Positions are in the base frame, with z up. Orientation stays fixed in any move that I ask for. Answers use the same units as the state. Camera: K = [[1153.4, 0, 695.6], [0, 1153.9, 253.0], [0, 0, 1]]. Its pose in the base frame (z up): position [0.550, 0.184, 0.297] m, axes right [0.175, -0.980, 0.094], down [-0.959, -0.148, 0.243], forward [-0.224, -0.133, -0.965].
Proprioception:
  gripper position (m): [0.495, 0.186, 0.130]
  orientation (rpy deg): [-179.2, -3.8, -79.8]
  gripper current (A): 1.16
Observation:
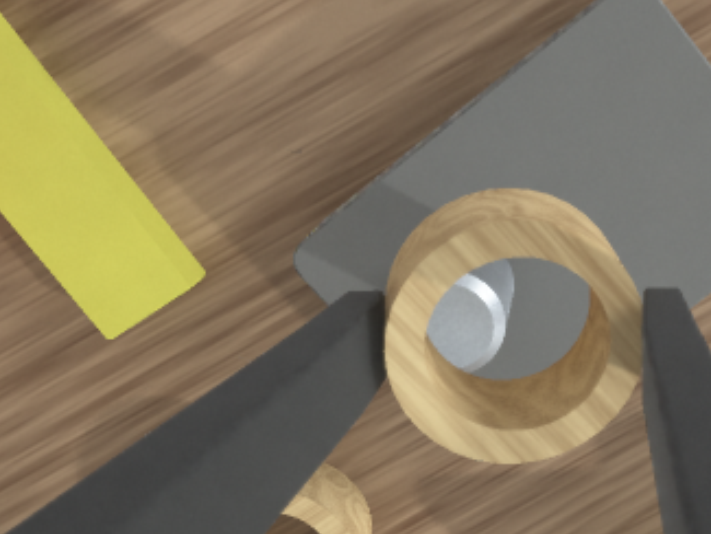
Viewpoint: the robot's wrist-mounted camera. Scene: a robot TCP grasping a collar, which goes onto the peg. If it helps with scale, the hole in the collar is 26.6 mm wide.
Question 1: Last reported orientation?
[-179.2, -3.8, -79.8]

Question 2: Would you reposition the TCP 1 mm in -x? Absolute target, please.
[0.494, 0.186, 0.130]
